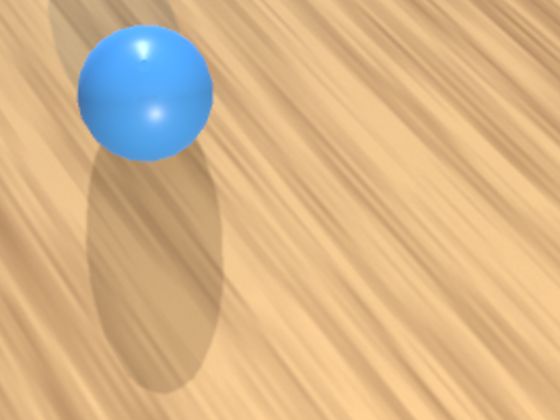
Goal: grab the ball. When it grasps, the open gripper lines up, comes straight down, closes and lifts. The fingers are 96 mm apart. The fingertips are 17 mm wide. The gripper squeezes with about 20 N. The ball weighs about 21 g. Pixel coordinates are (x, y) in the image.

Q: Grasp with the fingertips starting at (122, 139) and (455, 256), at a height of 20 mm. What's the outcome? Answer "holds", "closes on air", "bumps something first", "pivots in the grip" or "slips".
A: bumps something first
